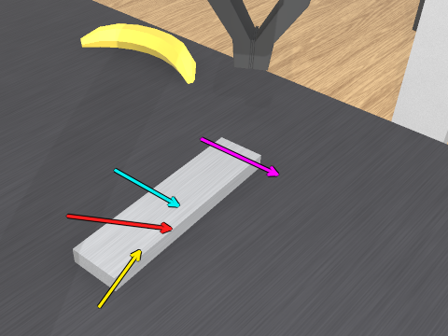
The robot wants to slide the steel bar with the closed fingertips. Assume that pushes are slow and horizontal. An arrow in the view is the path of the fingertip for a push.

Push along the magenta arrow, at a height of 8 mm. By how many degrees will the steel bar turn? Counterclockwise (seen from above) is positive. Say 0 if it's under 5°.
-34
